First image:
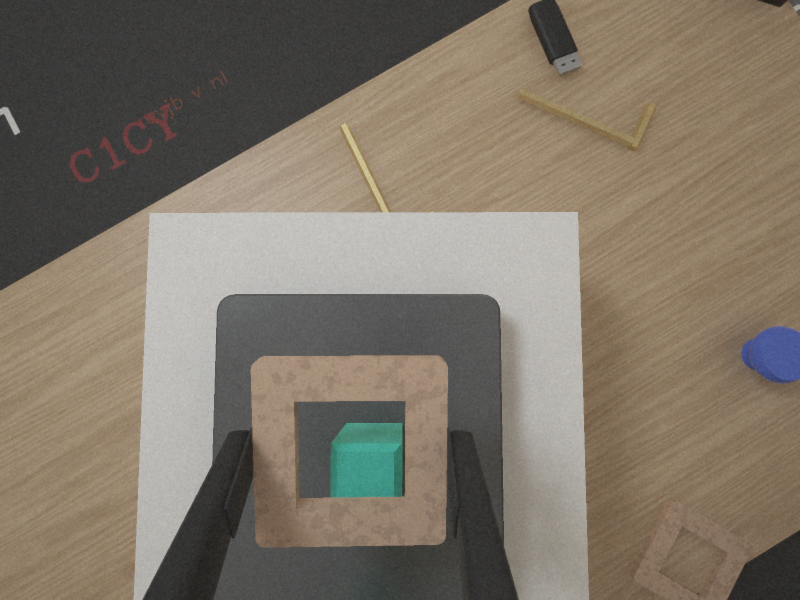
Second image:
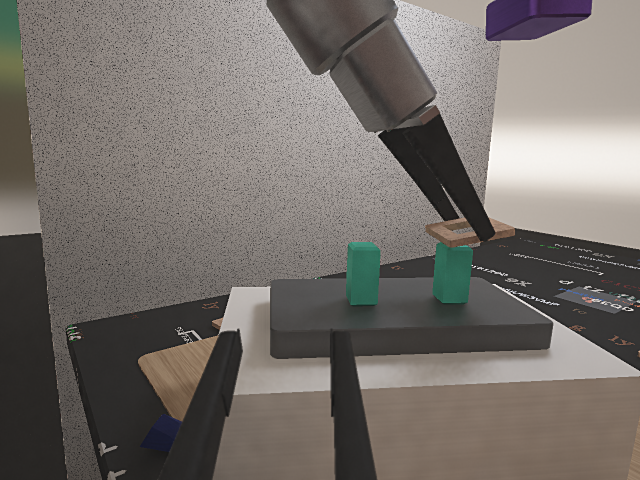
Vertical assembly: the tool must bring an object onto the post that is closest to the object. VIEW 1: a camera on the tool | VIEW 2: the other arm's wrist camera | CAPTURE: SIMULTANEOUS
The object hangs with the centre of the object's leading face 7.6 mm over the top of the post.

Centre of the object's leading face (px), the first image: [351, 446]
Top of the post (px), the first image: [365, 481]
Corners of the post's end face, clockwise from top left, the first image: [337, 452], [394, 452], [394, 511], [336, 510]
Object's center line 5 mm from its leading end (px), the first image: [350, 454]
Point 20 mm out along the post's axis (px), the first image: [358, 503]
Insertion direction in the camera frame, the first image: [0.01, 0.08, 1.00]
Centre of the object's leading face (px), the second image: [467, 233]
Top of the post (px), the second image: [454, 244]
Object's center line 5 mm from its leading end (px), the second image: [466, 227]
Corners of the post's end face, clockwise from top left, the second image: [440, 242], [459, 242], [469, 246], [448, 246]
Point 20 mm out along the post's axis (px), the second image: [457, 217]
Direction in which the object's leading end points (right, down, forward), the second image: [0.15, 0.95, 0.25]
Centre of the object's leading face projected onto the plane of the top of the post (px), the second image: [466, 243]
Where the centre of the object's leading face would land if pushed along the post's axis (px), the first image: [354, 441]
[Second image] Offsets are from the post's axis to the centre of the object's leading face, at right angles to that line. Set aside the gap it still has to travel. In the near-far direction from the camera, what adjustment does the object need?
Move it nearer the camera.
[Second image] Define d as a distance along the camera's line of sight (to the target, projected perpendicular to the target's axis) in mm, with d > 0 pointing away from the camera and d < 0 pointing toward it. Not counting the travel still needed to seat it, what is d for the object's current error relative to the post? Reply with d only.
7
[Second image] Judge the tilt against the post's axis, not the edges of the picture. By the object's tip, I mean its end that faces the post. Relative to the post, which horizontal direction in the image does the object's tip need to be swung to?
Left
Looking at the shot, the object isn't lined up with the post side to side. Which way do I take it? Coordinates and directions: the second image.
Left
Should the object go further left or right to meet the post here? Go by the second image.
left
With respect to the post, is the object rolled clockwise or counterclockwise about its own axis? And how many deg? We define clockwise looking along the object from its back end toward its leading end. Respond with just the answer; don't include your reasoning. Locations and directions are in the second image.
0°
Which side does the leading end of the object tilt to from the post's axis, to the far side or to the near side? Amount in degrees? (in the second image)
Far side, 7°
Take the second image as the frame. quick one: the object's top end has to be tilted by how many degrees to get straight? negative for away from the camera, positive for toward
-7°
